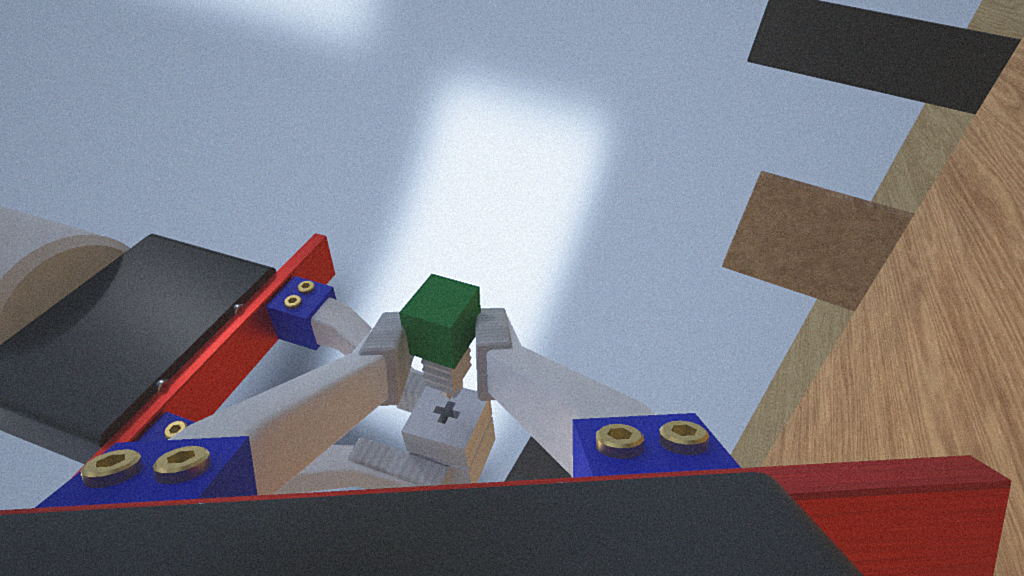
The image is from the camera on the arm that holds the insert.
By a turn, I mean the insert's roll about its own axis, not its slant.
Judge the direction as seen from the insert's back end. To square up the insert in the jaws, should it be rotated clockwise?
no
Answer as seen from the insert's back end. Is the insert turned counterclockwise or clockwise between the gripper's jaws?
clockwise
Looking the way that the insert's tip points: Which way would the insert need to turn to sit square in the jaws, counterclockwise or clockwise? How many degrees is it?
26° counterclockwise
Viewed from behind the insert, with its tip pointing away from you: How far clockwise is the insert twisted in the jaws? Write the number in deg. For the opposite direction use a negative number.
26
